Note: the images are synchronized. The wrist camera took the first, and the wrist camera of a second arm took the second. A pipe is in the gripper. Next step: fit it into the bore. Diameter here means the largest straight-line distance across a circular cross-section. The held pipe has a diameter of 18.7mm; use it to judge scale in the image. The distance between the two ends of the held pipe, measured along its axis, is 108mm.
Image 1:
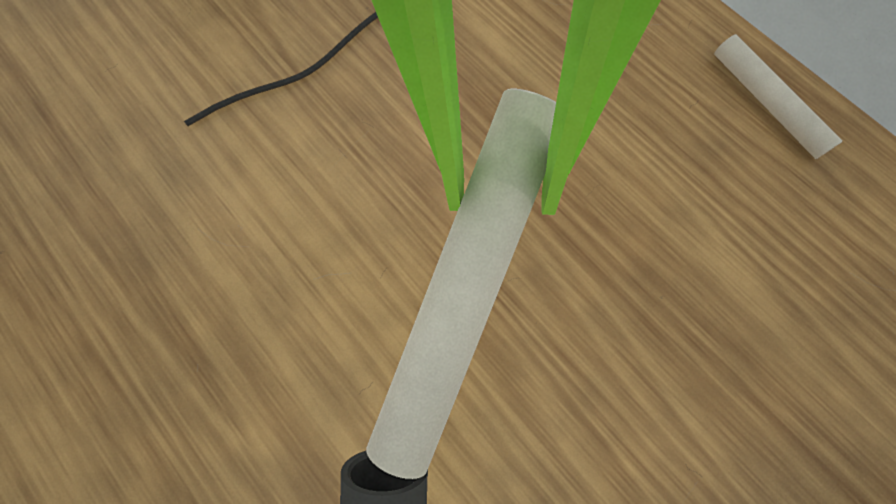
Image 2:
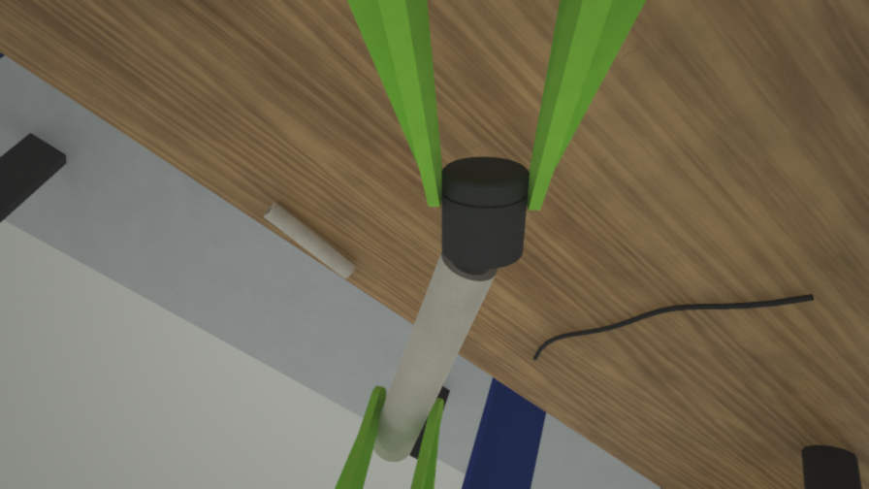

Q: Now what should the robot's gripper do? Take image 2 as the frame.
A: Swing the pipe's back end 18° right and 7° toward the camera, pivoting on its tip. Move the pipe 0.004 m right. Then slide it straight in.
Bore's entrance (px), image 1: (384, 469)
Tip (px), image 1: (397, 457)
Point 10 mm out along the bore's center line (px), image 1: (385, 437)
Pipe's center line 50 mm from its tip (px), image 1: (459, 298)
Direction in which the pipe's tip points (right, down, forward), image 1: [-0.36, 0.93, 0.08]
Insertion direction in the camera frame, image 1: [-0.04, 0.99, 0.12]
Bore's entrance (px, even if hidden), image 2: (482, 248)
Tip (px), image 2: (469, 261)
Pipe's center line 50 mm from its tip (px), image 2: (426, 360)
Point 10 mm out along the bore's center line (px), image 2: (481, 275)
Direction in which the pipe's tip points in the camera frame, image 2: [0.28, -0.77, -0.57]
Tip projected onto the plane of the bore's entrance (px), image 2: (469, 248)
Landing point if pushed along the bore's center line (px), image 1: (396, 472)

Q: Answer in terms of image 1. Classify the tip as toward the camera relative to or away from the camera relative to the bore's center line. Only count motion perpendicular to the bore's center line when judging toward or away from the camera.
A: Toward
